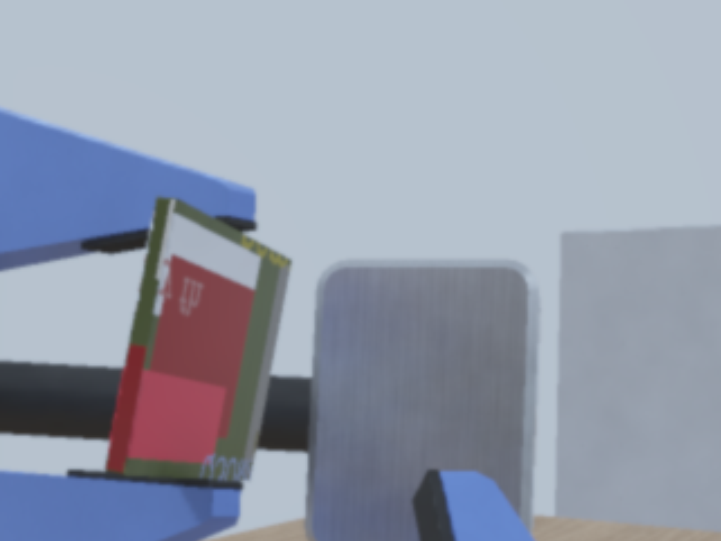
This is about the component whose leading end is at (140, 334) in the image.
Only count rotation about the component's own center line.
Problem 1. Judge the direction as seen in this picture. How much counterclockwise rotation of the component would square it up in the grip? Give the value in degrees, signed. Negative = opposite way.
8
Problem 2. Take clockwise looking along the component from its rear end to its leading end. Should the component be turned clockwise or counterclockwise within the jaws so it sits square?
Clockwise
